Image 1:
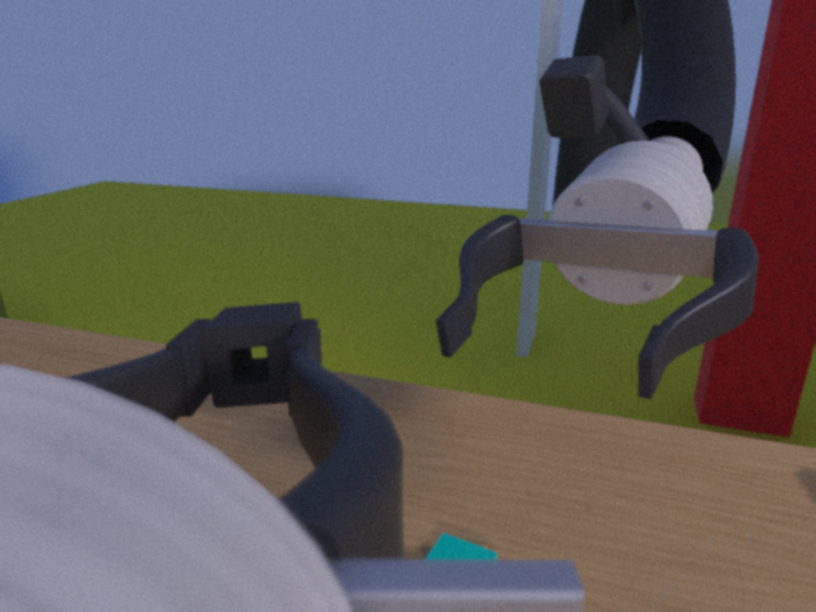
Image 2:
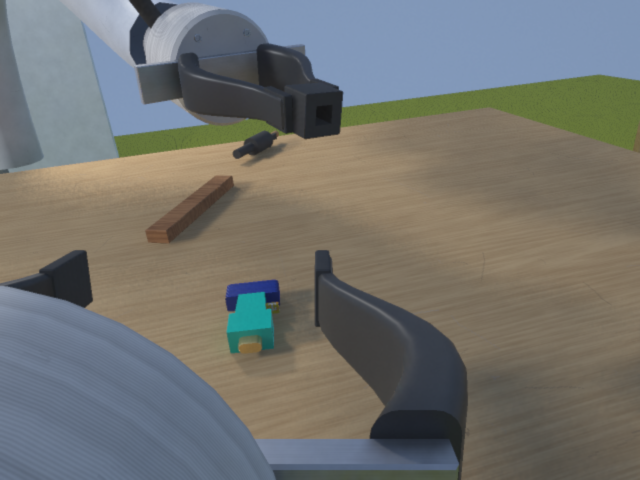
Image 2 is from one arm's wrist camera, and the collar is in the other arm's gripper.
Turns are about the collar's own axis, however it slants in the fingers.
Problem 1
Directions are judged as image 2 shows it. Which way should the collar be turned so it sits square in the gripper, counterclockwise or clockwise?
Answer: Counterclockwise
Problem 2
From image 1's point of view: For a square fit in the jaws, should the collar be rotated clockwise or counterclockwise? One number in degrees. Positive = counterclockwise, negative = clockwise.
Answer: -5
